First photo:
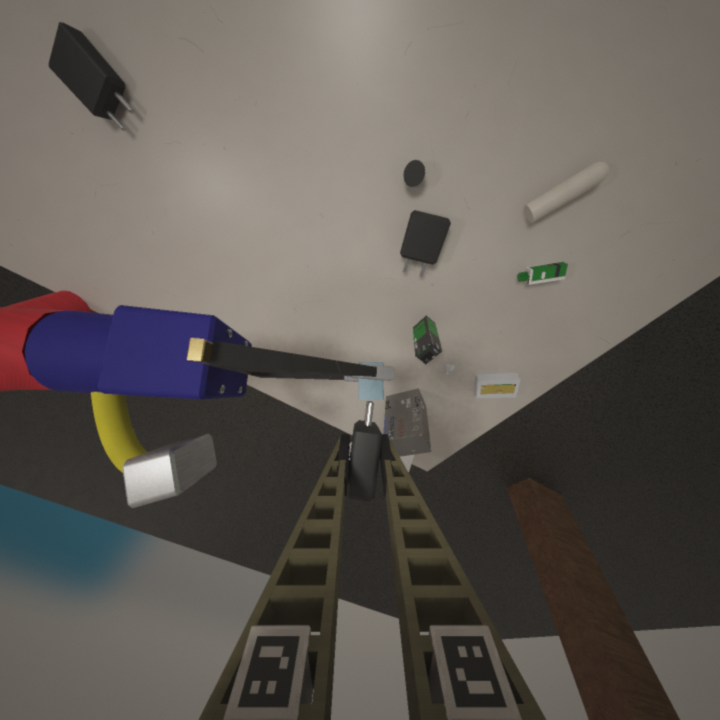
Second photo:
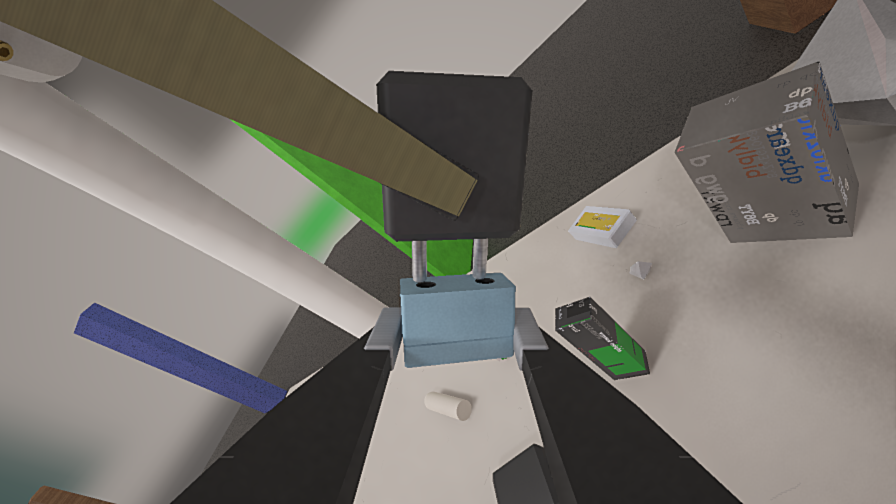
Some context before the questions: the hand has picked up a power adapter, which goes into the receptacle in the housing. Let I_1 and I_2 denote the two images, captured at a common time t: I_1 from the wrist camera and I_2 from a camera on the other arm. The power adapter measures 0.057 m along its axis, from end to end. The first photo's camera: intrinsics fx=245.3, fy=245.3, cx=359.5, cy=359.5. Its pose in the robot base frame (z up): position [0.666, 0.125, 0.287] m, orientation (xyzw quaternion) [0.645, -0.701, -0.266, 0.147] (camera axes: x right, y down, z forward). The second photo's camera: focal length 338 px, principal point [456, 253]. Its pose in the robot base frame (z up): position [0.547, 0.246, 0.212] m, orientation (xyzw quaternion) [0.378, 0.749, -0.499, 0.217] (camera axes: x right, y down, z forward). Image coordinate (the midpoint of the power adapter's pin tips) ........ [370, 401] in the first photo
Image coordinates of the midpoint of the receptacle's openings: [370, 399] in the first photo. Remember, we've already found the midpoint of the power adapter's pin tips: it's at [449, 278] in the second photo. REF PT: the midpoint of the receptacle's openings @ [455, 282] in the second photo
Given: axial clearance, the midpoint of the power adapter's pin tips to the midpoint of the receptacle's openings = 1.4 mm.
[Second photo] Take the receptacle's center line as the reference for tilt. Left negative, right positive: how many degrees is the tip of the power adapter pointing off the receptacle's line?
-2°
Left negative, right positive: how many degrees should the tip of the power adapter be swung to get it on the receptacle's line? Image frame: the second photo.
2°
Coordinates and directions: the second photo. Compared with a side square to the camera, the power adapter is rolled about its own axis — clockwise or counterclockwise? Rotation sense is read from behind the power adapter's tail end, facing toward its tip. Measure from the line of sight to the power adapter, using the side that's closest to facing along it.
Counterclockwise
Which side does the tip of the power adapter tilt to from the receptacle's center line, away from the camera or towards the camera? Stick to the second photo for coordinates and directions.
Away
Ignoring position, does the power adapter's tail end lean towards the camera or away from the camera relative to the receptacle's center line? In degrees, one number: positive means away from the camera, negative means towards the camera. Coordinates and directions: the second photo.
-7
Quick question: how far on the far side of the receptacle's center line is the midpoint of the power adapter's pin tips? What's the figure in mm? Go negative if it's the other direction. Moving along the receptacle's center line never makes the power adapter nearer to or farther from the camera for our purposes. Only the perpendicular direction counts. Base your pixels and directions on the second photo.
-0.3
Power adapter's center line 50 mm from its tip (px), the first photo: [360, 477]
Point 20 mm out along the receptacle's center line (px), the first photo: [370, 429]
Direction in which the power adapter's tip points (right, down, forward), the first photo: [0.13, -0.98, 0.13]
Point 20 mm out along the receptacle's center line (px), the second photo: [455, 220]
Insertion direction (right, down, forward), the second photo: [0.01, 0.97, 0.24]
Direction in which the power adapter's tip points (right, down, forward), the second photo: [-0.02, 0.93, 0.35]
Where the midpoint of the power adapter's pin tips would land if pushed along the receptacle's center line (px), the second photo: [450, 283]
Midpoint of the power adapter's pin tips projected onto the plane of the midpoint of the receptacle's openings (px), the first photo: [370, 399]
